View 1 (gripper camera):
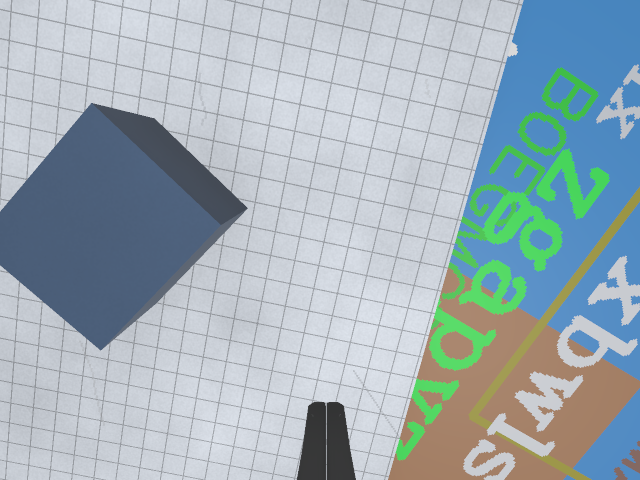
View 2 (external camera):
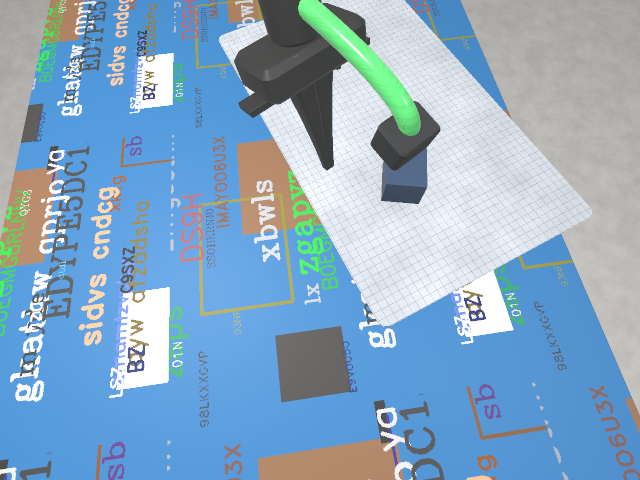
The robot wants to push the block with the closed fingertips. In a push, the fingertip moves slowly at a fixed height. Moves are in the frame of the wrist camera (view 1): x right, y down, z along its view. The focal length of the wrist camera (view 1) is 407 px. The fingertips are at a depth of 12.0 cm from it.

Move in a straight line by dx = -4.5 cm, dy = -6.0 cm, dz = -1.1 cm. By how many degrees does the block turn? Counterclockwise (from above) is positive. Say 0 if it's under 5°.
28
